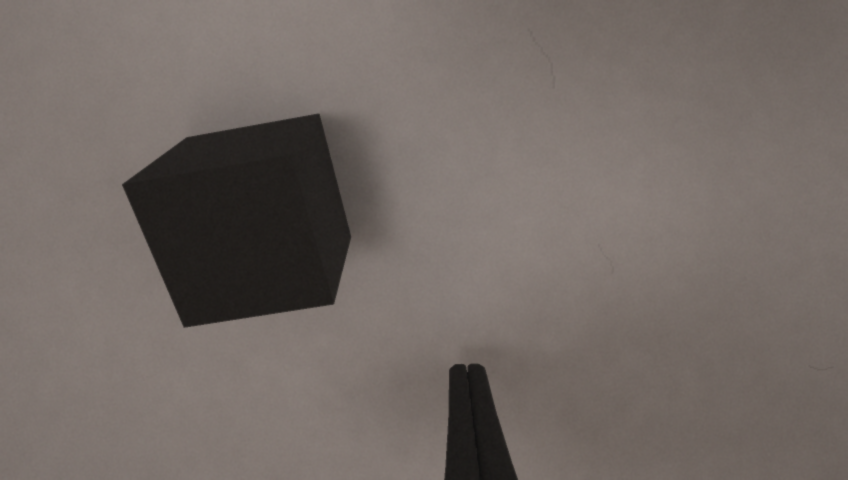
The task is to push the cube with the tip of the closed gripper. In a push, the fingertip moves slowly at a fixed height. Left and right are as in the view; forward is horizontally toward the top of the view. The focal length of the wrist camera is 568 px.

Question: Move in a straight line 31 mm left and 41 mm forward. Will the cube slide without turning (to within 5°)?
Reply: No
